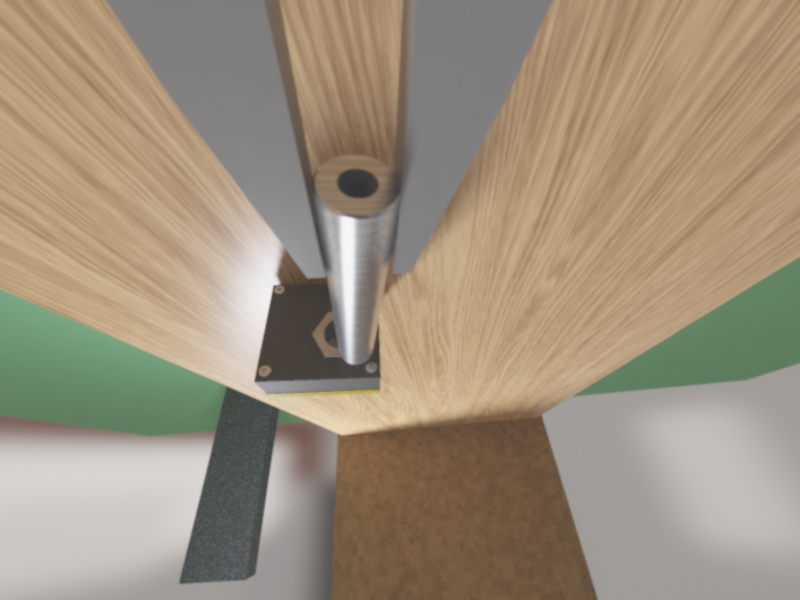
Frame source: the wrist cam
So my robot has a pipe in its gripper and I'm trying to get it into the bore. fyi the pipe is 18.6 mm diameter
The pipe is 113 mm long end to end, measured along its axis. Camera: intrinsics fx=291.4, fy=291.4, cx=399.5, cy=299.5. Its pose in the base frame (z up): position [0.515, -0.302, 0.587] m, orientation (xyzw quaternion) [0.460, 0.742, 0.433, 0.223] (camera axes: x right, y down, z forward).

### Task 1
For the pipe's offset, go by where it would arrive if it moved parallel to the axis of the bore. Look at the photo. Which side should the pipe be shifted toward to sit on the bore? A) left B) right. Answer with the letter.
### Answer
A
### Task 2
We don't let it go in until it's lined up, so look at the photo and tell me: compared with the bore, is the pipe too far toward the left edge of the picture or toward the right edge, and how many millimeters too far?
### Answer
Toward the right edge, 7.4 mm
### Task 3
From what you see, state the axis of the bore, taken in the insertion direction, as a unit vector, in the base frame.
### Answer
[0.92, 0.39, 0.00]
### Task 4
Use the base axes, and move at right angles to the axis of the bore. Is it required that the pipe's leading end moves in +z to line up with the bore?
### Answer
No
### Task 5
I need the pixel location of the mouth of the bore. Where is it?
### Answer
[341, 332]
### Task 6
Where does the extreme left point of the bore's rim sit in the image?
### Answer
[323, 335]
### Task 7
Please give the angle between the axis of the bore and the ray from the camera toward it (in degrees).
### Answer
26°
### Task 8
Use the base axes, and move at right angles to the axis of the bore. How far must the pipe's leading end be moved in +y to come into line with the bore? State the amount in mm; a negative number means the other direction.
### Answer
-8.8
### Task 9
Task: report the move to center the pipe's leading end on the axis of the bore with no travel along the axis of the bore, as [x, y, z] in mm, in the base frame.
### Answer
[3.7, -8.8, -14.8]
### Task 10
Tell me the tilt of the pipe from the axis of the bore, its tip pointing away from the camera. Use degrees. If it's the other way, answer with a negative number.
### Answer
5
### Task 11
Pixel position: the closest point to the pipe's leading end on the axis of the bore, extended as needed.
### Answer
[339, 323]
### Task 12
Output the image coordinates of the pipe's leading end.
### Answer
[356, 347]
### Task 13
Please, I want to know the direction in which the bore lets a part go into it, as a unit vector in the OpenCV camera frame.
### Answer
[-0.10, 0.53, 0.84]
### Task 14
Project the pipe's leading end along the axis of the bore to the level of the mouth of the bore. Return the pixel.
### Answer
[356, 355]
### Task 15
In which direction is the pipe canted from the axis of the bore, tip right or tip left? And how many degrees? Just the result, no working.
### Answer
Left, 1°
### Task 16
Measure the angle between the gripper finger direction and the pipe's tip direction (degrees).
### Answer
9°
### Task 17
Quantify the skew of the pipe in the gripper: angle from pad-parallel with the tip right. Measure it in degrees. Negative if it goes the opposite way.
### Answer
-3
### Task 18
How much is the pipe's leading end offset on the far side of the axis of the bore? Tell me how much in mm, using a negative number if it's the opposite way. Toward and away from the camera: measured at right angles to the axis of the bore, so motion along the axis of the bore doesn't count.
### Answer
-16.0
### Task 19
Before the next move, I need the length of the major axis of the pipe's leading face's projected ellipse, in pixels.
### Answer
34 px
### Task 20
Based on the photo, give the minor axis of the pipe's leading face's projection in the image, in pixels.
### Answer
32 px
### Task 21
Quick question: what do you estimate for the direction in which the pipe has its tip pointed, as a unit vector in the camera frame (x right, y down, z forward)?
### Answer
[-0.14, 0.45, 0.88]
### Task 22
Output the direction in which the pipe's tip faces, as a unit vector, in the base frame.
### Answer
[0.93, 0.36, -0.09]
